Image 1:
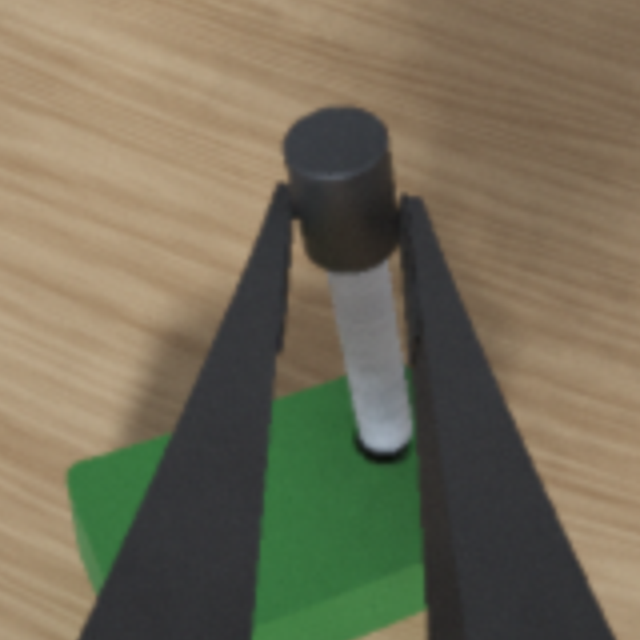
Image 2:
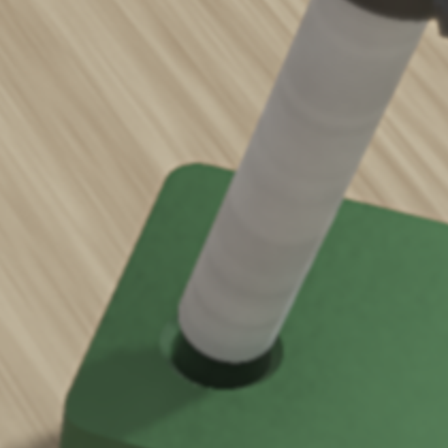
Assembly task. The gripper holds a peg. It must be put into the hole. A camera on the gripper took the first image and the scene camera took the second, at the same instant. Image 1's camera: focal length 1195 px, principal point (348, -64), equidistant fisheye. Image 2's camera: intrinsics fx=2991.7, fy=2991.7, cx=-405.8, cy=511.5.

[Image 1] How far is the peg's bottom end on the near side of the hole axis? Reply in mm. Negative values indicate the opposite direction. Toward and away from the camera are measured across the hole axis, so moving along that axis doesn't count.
0.0
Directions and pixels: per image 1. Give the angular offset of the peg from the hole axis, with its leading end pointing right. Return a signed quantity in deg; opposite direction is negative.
13.7
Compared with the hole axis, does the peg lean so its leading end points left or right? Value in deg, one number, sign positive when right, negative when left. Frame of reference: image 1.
13.7
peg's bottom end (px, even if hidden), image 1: (386, 431)
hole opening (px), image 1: (383, 439)
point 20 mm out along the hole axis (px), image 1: (400, 383)
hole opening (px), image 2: (221, 346)
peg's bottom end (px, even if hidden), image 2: (225, 323)
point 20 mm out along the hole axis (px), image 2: (248, 188)
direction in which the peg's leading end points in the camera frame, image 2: [-0.07, 0.49, 0.87]
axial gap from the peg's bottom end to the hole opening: 3.0 mm
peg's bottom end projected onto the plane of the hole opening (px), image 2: (221, 346)
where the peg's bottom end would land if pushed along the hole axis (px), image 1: (383, 439)
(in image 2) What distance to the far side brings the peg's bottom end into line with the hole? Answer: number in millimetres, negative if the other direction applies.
0.0
